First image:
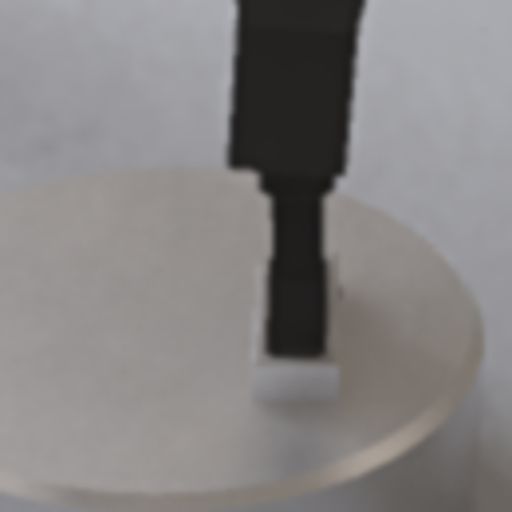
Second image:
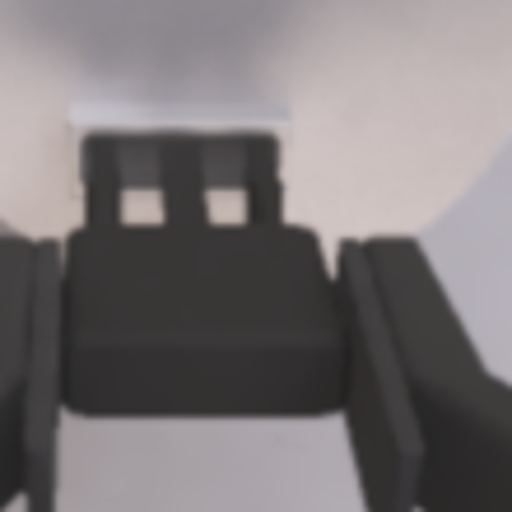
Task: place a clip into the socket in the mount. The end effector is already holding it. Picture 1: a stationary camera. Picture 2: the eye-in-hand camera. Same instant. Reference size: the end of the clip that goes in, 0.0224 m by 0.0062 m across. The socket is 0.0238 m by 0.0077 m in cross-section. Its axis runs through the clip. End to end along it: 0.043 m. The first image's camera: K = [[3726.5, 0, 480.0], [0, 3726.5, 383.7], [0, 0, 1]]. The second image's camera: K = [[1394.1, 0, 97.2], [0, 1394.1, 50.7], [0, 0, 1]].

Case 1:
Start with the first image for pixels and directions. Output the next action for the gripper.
It's lined up and straight, so slide it straight in.
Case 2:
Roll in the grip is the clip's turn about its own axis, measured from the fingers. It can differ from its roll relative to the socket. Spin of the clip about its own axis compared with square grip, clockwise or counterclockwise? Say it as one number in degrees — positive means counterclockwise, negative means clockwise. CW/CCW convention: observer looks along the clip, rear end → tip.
0
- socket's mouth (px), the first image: (296, 305)
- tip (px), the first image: (298, 301)
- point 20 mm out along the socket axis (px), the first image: (296, 164)
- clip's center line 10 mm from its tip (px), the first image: (298, 231)
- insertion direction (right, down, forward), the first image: [-0.02, 0.83, 0.55]
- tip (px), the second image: (179, 166)
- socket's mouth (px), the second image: (180, 162)
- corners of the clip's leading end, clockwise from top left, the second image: (94, 142), (265, 142), (263, 190), (94, 190)
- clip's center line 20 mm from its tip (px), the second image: (189, 251)
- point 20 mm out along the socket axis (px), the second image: (190, 246)
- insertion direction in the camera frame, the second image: [0.00, -0.37, 0.93]
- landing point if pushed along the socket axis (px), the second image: (179, 164)
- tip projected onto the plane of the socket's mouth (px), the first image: (298, 305)
